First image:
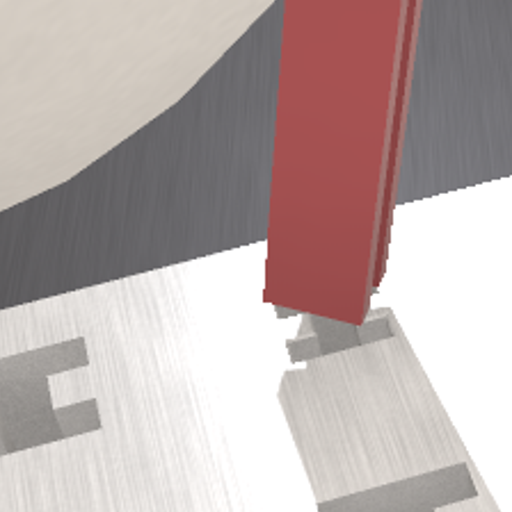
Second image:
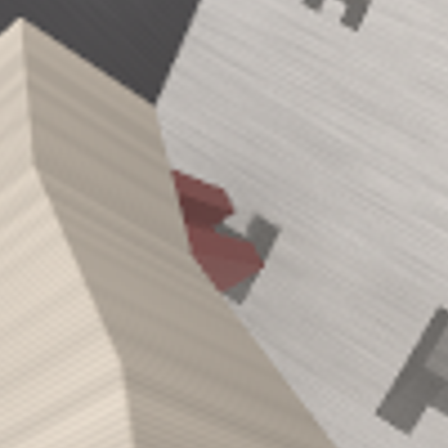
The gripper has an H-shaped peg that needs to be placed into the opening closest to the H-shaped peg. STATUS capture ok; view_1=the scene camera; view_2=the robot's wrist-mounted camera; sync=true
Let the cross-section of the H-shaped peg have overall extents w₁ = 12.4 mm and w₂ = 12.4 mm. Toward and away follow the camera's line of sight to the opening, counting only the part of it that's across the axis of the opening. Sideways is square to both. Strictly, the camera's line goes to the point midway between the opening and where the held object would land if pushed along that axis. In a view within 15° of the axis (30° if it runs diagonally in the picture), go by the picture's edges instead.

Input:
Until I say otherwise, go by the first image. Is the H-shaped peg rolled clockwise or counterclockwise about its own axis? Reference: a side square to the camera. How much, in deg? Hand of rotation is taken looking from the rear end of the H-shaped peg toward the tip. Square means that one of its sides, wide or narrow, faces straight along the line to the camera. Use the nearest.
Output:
Clockwise, 12 degrees
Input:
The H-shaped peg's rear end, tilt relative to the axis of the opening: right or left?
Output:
Right
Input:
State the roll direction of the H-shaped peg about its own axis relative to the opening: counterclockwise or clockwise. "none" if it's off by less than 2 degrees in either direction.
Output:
Clockwise
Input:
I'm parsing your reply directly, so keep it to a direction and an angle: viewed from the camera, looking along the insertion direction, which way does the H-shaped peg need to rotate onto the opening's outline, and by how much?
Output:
counterclockwise 28°
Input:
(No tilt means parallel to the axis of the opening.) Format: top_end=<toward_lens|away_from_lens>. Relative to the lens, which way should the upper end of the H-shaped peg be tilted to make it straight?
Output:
top_end=toward_lens
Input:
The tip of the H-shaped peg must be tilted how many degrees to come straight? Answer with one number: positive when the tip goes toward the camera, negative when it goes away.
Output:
-3°
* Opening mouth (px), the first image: (332, 316)
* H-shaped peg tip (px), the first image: (325, 286)
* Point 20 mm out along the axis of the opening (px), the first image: (302, 189)
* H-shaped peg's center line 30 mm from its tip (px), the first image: (348, 69)
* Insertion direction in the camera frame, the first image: [0.09, 0.67, 0.74]
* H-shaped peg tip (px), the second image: (206, 250)
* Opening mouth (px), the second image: (222, 245)
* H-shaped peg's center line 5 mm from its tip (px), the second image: (192, 247)
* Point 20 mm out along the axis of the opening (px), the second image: (148, 270)
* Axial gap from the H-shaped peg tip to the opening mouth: 5 mm
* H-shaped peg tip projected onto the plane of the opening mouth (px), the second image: (223, 244)
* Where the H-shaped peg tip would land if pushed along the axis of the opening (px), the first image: (332, 316)
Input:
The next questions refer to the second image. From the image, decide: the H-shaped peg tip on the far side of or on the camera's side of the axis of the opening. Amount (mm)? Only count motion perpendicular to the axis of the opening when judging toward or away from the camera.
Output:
0 mm
